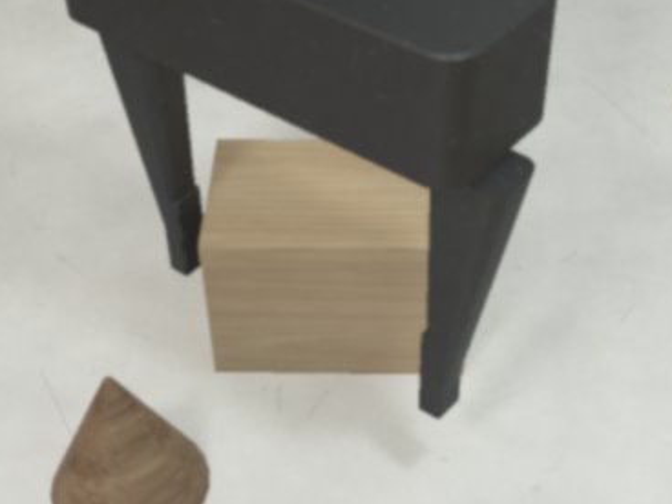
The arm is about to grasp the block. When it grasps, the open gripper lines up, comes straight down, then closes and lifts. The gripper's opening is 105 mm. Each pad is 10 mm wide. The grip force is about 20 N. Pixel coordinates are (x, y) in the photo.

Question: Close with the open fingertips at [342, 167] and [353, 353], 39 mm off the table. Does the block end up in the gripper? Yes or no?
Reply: Yes
